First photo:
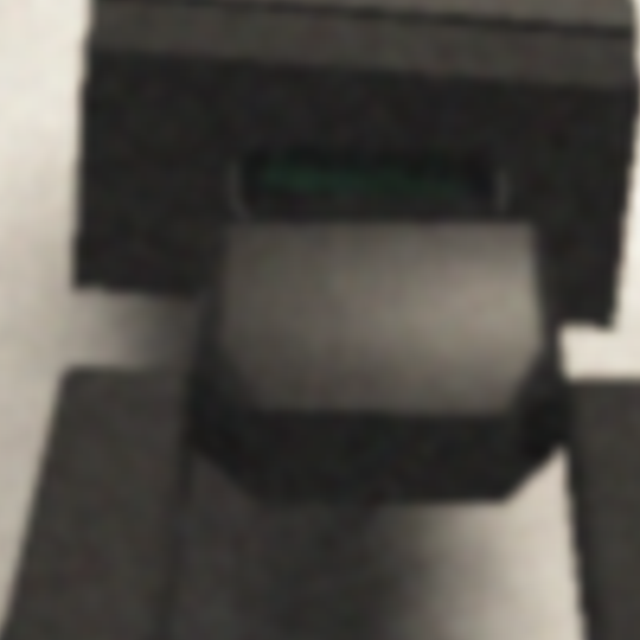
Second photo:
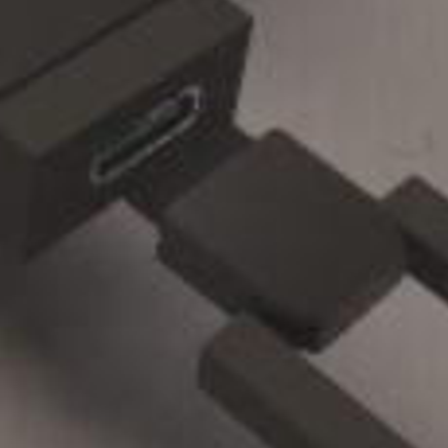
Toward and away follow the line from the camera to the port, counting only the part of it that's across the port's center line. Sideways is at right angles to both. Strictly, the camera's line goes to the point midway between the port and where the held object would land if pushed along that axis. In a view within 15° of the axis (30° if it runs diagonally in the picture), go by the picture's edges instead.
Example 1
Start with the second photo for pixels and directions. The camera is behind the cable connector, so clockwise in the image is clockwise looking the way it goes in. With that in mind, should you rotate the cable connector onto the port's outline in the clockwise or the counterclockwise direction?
Rotate it in the clockwise direction.
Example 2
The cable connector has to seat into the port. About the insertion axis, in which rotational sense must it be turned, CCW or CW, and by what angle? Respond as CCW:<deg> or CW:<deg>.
CW:4.1
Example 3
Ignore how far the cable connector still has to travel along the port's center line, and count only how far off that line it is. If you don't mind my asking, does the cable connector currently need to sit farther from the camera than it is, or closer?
closer
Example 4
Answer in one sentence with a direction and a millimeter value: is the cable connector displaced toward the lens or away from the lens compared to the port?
It is displaced 1.2 mm away from the lens.
